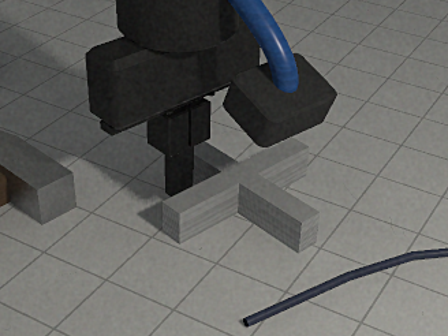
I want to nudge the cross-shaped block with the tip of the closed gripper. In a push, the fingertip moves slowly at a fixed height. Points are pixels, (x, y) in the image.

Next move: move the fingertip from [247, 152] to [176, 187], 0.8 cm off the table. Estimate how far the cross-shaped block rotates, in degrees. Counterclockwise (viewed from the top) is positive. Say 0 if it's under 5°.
33

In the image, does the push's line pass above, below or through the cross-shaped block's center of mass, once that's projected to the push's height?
Above it

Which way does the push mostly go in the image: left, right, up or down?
left
